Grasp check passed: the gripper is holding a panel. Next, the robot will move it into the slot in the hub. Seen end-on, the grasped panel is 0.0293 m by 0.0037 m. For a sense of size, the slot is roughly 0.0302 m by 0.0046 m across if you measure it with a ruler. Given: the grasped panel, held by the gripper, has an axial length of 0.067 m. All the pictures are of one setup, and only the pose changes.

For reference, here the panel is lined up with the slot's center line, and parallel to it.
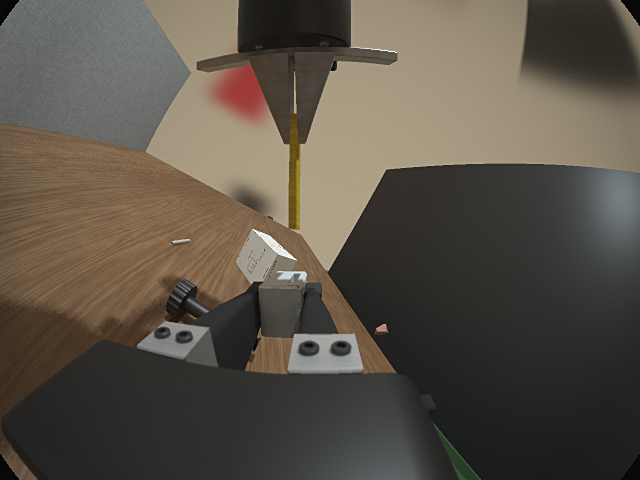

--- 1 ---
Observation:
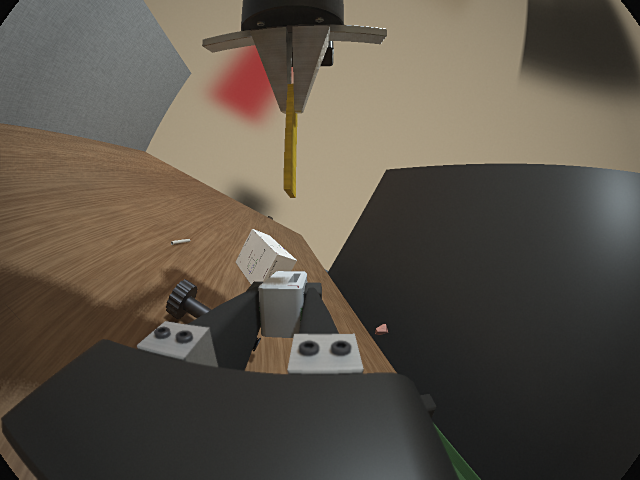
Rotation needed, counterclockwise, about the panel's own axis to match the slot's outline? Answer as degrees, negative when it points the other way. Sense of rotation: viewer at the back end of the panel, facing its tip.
0
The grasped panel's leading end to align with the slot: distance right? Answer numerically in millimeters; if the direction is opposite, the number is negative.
2.8
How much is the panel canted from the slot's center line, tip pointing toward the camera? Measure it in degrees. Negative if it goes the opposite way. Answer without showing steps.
0
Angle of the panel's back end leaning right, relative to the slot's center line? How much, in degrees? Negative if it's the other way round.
0
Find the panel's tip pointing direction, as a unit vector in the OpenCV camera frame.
[0.00, 1.00, 0.02]

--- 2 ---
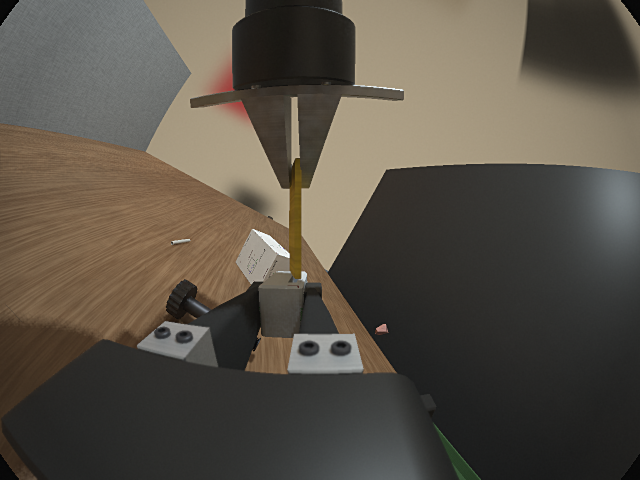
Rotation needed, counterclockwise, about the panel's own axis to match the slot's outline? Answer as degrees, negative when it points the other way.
-13
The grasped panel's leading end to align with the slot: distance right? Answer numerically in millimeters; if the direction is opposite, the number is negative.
0.0
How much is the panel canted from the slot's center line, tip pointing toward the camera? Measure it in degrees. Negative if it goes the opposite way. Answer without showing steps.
-1
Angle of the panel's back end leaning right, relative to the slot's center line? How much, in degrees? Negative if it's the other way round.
0
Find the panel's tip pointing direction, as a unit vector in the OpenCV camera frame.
[0.00, 1.00, 0.03]

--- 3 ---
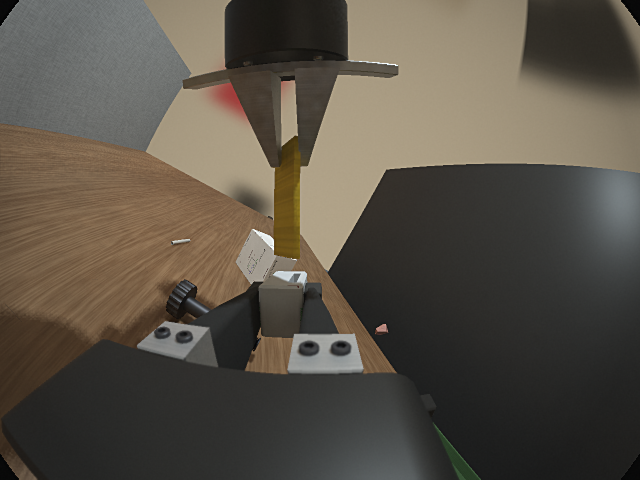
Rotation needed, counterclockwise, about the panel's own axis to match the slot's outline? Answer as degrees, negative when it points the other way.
-31
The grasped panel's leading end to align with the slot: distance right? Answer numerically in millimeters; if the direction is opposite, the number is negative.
5.3
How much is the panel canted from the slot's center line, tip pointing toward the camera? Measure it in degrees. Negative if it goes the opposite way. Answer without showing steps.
0
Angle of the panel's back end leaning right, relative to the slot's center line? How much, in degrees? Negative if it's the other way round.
0
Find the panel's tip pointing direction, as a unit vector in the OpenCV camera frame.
[0.00, 1.00, 0.02]

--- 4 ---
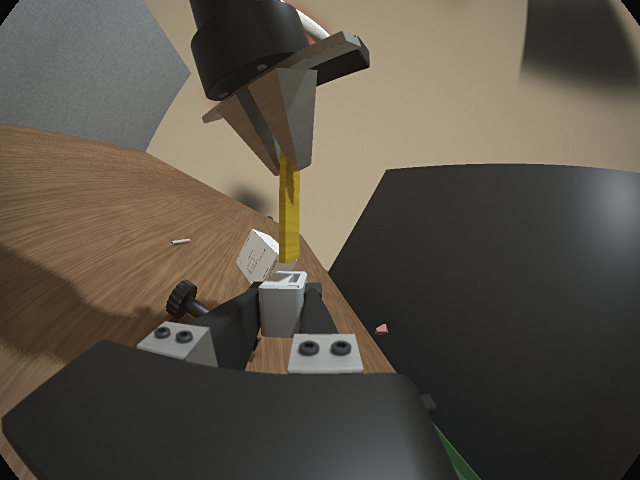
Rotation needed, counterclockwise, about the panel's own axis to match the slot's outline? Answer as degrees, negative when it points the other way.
10
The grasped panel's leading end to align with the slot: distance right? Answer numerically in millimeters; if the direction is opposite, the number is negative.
2.7
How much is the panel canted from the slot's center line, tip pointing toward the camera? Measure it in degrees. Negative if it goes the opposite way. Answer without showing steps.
0
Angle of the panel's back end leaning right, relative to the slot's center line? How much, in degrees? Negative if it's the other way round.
0
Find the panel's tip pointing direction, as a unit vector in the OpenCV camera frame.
[0.00, 1.00, 0.02]

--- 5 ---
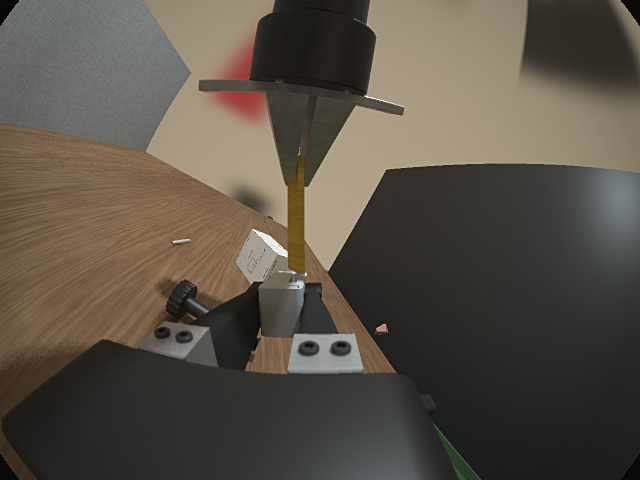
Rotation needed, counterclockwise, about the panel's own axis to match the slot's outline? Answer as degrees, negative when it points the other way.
-19
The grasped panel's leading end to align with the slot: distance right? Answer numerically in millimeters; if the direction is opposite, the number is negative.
-0.5
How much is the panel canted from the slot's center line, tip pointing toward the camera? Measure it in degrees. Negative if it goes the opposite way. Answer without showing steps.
0
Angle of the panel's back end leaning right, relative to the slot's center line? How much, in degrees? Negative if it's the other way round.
-1
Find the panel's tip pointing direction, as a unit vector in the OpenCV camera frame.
[0.01, 1.00, 0.02]

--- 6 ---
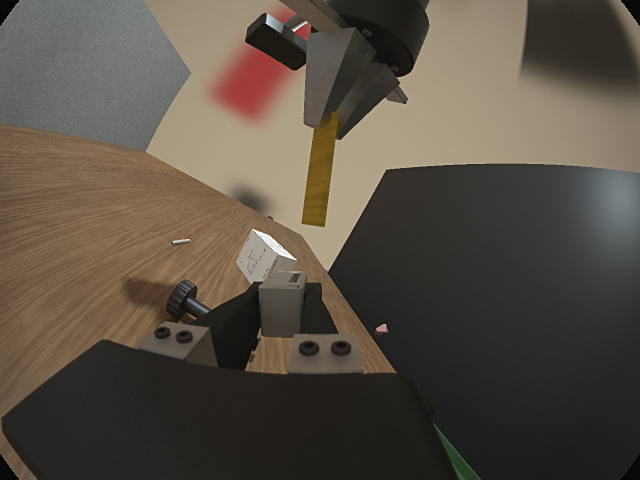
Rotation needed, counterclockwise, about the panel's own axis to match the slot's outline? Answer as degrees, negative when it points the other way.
-21
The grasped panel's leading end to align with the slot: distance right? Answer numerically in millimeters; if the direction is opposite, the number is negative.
-9.8
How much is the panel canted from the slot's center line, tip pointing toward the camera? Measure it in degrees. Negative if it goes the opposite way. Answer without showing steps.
-3
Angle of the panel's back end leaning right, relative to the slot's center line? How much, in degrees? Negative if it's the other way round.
7
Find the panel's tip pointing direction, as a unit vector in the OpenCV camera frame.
[-0.12, 0.99, 0.07]

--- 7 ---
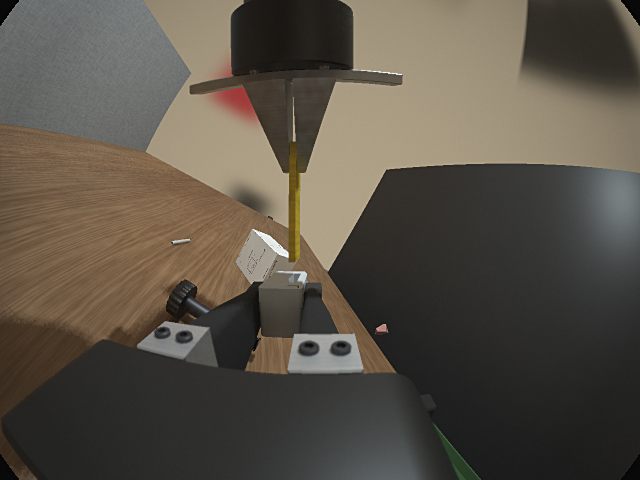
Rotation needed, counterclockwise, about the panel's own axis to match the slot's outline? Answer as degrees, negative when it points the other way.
0
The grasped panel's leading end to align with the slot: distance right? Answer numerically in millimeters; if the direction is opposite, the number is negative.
0.0
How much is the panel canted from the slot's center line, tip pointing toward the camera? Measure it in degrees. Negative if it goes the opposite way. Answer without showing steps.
0
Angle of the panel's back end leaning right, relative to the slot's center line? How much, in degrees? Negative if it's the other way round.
0
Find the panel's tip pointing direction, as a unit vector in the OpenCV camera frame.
[0.00, 1.00, 0.02]
